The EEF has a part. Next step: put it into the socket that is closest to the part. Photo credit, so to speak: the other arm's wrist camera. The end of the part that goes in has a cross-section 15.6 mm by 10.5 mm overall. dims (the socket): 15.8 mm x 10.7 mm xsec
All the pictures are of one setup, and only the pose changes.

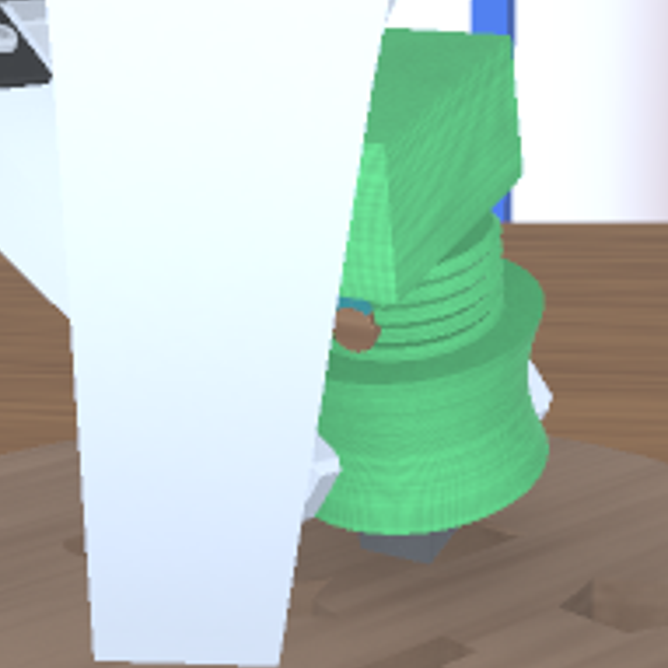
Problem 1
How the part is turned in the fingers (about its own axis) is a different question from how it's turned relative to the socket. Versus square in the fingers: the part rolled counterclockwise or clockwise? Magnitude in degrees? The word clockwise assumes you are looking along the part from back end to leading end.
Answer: 22 deg counterclockwise

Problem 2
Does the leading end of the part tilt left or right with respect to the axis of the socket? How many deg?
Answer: 3 deg right

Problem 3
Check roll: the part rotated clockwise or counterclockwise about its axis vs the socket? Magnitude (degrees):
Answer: 21 deg counterclockwise

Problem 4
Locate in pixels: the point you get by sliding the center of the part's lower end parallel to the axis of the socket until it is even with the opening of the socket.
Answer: (419, 542)

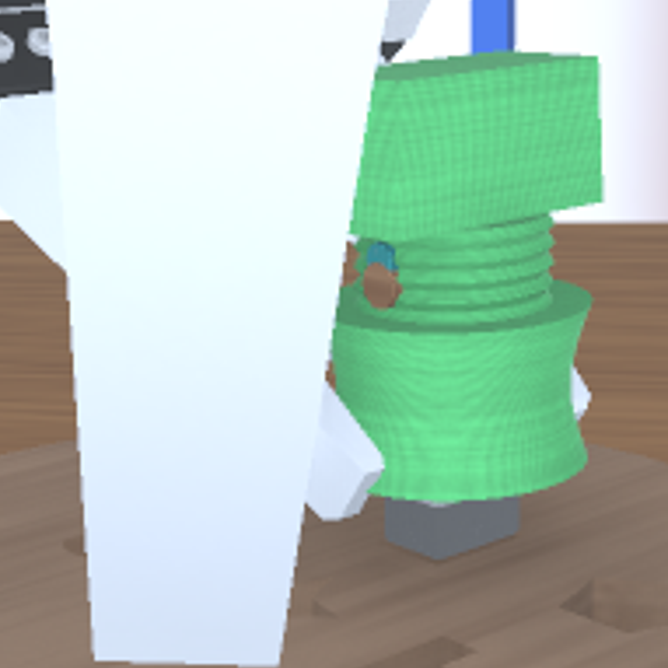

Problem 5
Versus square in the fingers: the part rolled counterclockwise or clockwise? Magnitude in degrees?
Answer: 0 deg

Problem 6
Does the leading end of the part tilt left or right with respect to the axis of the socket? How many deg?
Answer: 0 deg

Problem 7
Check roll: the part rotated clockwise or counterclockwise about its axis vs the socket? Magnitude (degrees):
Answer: 0 deg

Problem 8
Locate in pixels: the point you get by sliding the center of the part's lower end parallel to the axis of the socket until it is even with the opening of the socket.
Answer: (451, 538)

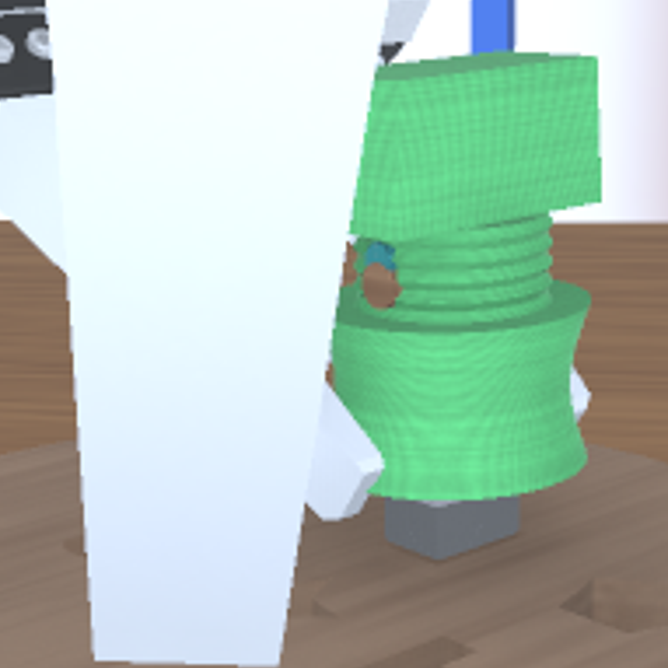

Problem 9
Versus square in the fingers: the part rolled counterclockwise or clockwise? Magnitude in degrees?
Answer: 0 deg

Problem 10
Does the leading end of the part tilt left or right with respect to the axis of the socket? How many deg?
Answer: 0 deg

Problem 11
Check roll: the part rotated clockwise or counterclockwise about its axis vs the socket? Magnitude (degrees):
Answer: 0 deg

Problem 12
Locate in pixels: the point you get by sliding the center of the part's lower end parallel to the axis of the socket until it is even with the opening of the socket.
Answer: (451, 538)

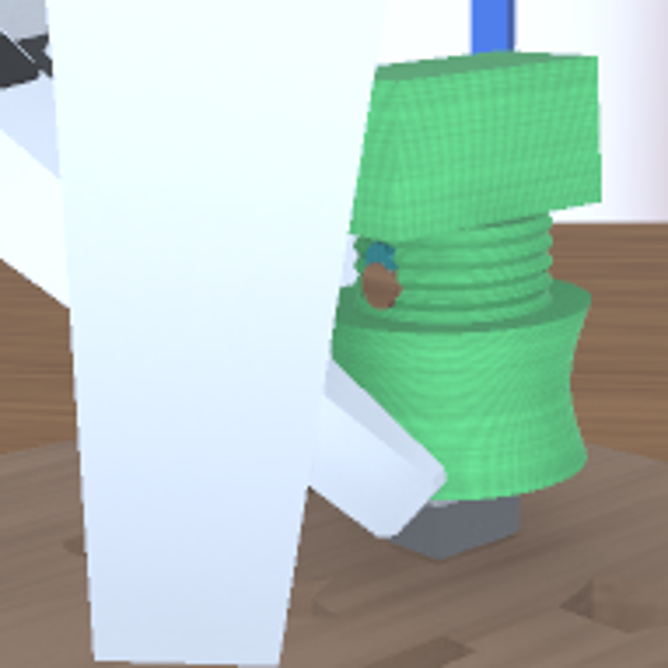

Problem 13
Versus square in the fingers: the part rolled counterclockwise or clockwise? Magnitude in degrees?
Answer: 25 deg clockwise

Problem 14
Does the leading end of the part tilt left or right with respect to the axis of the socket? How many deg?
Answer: 0 deg

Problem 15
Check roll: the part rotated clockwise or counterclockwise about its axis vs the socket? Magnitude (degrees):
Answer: 0 deg

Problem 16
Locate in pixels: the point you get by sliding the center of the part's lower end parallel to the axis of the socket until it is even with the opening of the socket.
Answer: (451, 538)

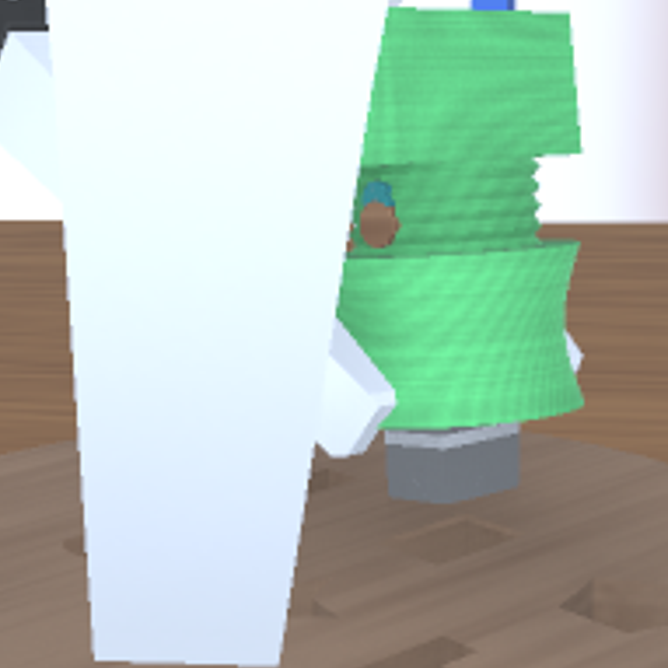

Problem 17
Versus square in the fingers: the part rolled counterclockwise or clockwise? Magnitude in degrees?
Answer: 0 deg

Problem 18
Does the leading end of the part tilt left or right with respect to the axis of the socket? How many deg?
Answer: 2 deg right

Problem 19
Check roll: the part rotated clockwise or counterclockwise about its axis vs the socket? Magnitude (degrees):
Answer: 5 deg counterclockwise

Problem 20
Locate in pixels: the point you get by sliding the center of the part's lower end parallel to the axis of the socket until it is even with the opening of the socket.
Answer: (454, 533)

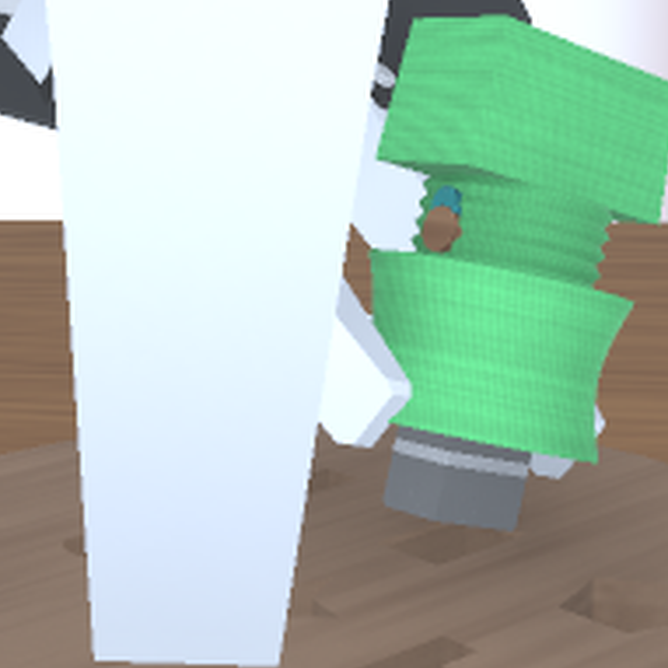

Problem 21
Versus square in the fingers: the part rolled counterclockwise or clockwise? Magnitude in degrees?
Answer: 1 deg clockwise

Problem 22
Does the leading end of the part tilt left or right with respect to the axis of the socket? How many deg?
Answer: 12 deg left

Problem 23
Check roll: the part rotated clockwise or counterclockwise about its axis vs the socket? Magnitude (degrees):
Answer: 1 deg clockwise

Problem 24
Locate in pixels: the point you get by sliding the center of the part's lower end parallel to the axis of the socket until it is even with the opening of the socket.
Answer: (448, 543)

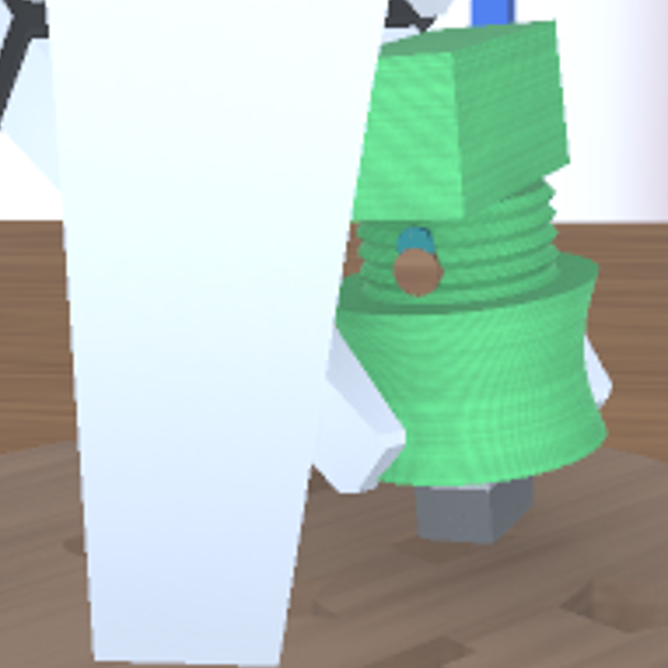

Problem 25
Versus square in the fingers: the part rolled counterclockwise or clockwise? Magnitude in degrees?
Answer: 23 deg counterclockwise

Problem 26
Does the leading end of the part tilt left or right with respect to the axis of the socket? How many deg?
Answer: 4 deg right

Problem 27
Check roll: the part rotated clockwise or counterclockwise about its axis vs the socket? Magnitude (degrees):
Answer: 23 deg counterclockwise

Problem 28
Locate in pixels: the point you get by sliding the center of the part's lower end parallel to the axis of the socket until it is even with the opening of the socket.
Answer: (477, 548)

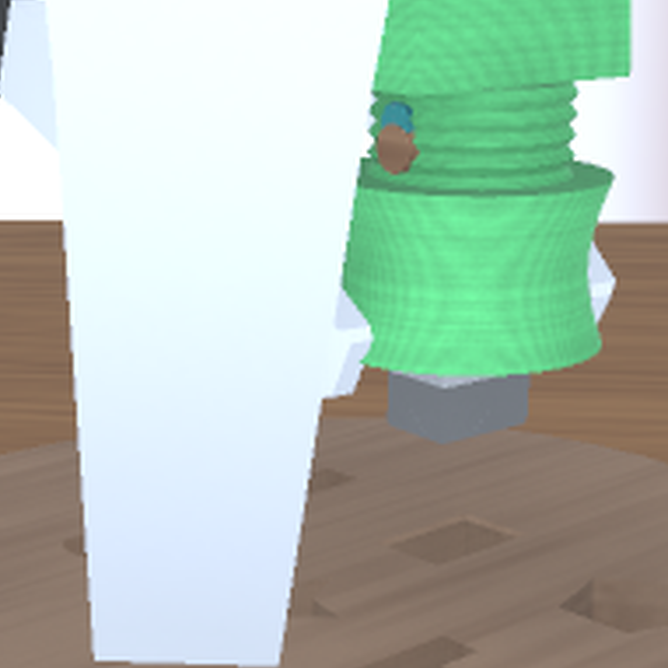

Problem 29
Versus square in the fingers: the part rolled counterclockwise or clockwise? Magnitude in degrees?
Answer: 7 deg counterclockwise

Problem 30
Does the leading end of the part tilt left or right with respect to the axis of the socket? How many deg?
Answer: 3 deg left

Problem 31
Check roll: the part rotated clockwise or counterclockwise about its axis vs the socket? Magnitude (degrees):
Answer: 0 deg

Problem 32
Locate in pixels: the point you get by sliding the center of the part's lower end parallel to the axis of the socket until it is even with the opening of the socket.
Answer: (456, 548)
